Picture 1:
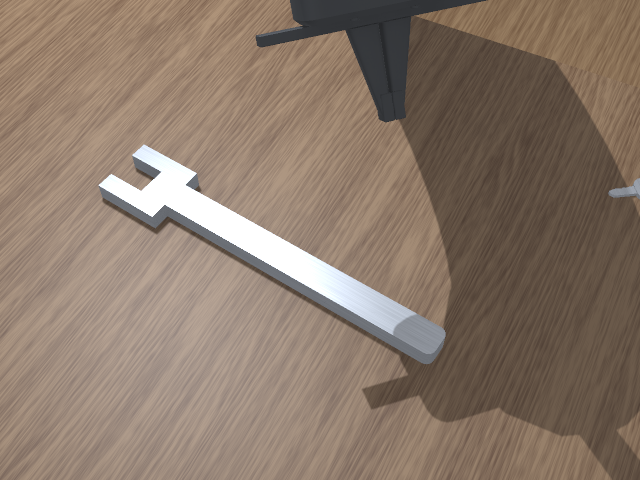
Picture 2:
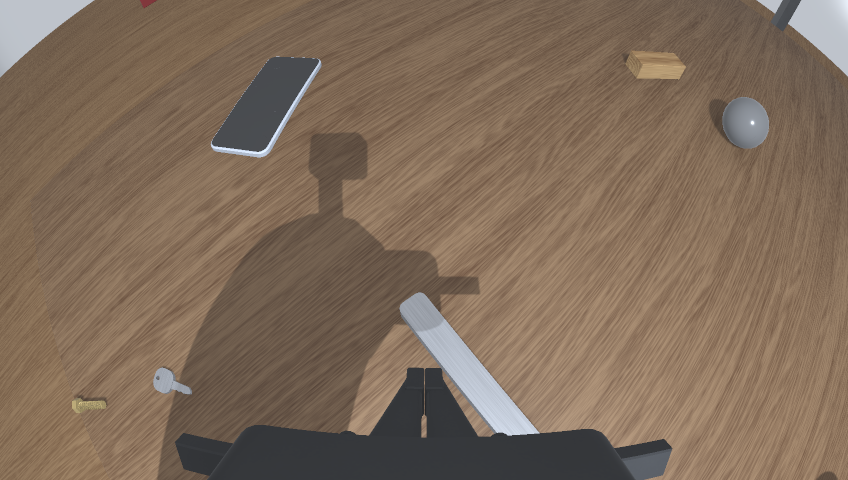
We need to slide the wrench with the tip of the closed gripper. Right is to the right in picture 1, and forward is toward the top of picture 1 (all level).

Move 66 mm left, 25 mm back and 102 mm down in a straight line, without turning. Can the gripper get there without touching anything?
Yes
